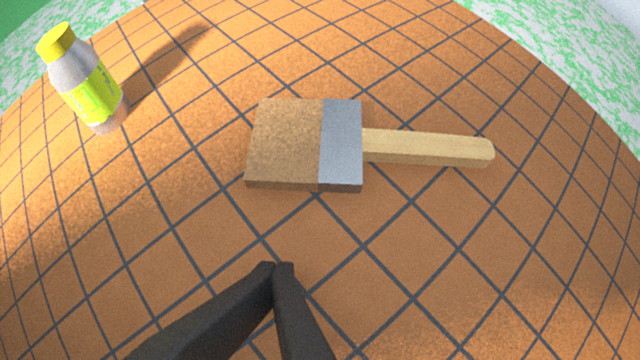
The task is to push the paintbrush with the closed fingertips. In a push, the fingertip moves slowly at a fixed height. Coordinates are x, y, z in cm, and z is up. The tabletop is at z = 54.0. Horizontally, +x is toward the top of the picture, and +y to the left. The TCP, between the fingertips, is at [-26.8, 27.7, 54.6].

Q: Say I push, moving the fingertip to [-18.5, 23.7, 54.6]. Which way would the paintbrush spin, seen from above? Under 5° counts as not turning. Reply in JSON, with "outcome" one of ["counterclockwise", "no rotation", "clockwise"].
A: {"outcome": "no rotation"}
